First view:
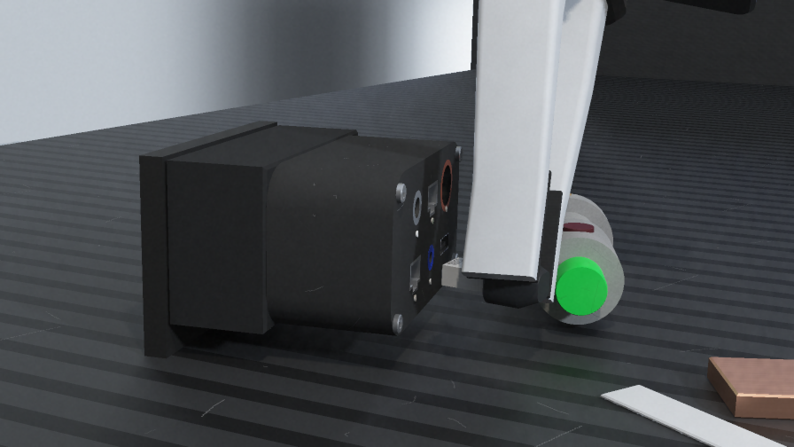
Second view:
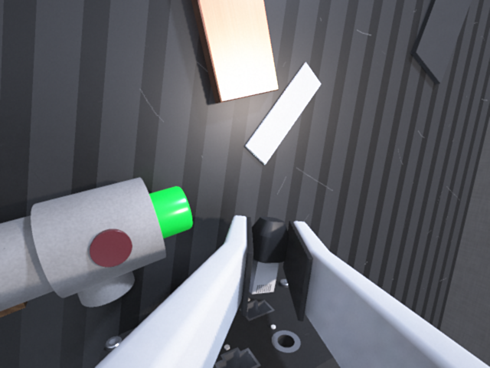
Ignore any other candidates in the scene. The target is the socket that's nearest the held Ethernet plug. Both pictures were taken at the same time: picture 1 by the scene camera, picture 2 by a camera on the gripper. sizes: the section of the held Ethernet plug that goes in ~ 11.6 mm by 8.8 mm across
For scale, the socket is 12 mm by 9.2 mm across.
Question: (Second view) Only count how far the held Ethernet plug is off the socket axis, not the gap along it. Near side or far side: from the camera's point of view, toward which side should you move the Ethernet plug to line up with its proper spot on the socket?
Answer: Far side

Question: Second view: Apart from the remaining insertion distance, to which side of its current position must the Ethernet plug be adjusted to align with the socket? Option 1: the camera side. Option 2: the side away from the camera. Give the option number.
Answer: 2

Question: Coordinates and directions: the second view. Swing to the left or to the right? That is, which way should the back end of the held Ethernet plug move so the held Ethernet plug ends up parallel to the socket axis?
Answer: left

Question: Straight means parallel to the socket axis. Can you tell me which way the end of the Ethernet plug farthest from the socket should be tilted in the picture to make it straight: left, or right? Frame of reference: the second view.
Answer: Left

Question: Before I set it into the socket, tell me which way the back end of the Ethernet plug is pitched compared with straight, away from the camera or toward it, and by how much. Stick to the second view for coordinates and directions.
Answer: Away from the camera by 8°

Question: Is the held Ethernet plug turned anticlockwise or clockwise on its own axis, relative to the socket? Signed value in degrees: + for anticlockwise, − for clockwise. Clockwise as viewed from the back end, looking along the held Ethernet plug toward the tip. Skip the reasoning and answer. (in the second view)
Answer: 0
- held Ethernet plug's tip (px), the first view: [449, 270]
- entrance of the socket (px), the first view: [415, 272]
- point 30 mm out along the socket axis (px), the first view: [507, 281]
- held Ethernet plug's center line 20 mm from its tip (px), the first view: [507, 280]
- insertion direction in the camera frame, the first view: [-0.97, -0.08, 0.25]
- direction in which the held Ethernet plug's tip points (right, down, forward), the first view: [-0.88, -0.13, 0.45]
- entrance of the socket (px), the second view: [257, 309]
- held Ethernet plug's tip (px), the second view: [258, 289]
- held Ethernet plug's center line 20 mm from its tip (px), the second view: [267, 246]
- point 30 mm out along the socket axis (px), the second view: [257, 248]
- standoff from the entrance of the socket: 0.0111 m
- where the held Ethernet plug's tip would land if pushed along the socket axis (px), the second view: [258, 311]
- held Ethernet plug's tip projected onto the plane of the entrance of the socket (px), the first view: [415, 267]

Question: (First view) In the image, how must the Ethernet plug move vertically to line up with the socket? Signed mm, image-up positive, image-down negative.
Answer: -1.5 mm
